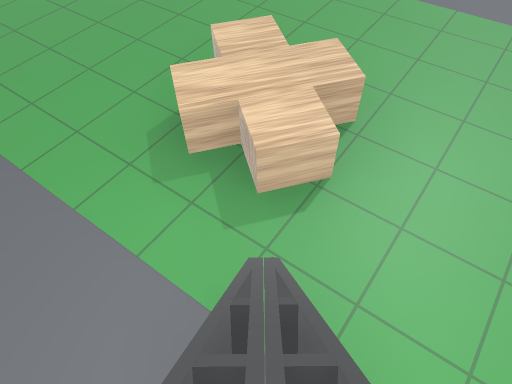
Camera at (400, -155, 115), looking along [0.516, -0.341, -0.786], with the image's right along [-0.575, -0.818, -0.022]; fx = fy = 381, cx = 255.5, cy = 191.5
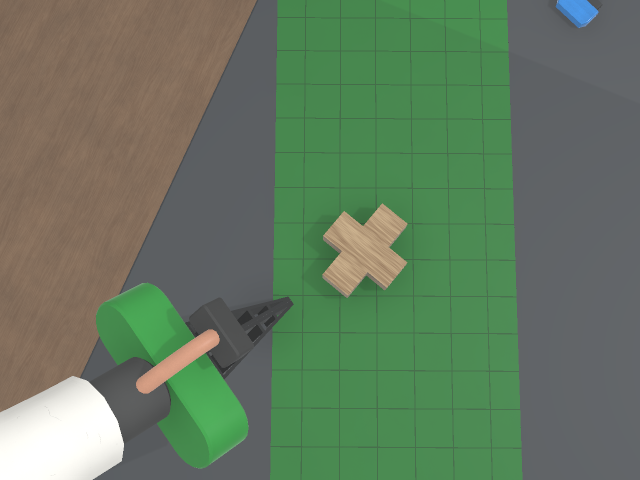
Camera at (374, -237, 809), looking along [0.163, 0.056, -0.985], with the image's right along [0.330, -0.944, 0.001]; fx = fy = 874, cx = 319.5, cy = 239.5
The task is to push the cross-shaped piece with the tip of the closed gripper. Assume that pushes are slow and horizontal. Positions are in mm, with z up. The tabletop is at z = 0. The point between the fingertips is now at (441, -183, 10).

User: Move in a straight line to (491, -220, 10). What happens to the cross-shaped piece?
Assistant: It slides along with almost no turn.
